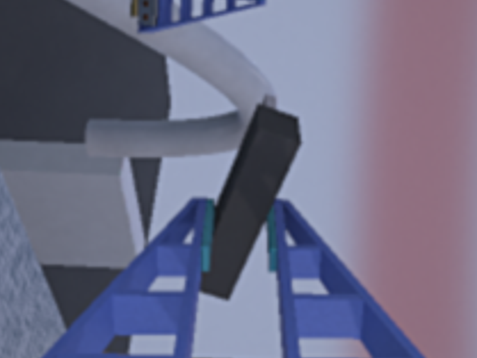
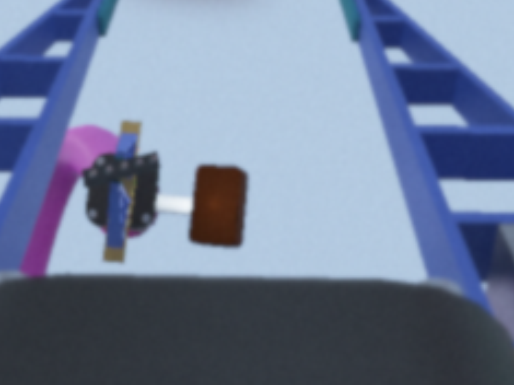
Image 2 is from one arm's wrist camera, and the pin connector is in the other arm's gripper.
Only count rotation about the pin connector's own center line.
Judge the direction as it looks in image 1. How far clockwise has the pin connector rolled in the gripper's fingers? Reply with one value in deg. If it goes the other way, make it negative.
19
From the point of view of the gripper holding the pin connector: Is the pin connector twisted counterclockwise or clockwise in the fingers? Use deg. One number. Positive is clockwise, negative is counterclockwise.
19
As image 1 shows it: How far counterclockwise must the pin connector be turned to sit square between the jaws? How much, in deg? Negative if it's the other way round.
19
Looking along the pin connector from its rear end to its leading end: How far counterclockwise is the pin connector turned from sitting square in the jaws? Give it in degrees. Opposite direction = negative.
-19
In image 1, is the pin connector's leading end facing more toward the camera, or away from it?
away
